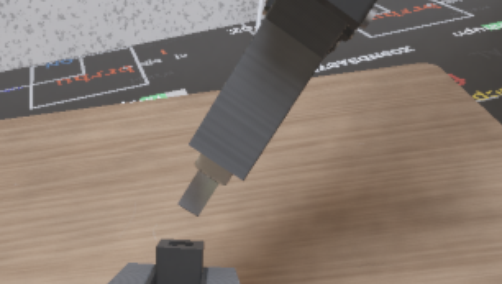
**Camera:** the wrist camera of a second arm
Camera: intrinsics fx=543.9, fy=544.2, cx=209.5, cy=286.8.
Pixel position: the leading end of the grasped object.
(188, 209)

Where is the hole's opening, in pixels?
(181, 243)

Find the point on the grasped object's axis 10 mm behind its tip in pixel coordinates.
(205, 181)

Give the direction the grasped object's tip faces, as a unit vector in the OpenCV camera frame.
[-0.54, 0.81, 0.25]

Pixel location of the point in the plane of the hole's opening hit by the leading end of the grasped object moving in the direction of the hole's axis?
(187, 244)

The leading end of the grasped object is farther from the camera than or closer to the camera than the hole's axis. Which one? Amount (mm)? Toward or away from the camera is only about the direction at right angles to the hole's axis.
Unclear from this view: somewhere between 11.0 mm closer and 2.0 mm farther. I'd look again from closer, or from another side.

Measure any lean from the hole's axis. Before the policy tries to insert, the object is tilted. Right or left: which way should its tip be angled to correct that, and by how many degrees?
Right, 30 degrees

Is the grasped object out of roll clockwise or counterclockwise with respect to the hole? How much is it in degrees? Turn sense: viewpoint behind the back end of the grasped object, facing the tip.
Unclear from this view: somewhere between 11° clockwise and 19° counterclockwise. I'd look again from closer, or from another side.

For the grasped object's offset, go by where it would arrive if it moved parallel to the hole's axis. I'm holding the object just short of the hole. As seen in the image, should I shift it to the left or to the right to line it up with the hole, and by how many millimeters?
To the left, 1.9 mm

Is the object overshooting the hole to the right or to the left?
right
